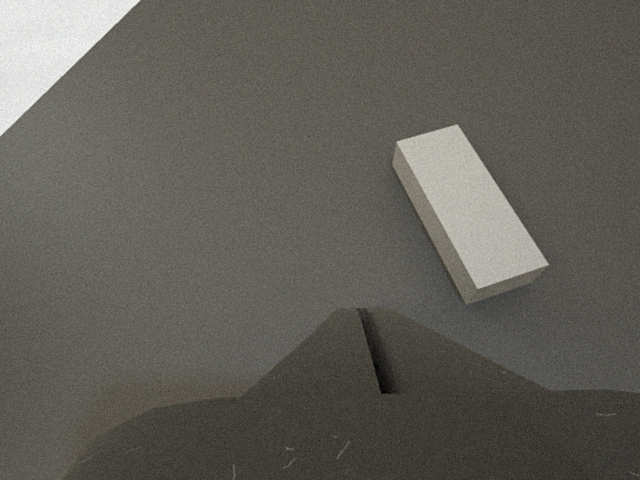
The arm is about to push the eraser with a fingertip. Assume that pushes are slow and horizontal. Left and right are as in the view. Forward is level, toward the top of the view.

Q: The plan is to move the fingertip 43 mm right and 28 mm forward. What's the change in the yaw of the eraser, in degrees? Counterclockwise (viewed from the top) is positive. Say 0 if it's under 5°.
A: 33
